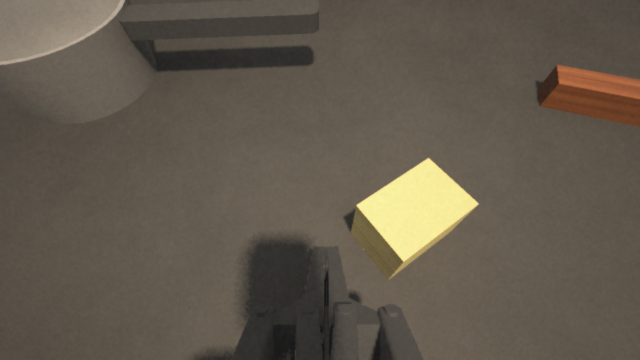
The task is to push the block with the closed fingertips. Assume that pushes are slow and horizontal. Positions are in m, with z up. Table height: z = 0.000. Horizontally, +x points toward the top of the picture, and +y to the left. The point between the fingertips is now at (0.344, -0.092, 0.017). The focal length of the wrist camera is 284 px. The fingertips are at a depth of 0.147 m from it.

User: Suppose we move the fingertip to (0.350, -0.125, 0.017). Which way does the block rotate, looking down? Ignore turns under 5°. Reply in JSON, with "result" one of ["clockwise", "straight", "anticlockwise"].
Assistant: {"result": "anticlockwise"}

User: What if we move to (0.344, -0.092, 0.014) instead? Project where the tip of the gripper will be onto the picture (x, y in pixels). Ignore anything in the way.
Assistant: (325, 265)
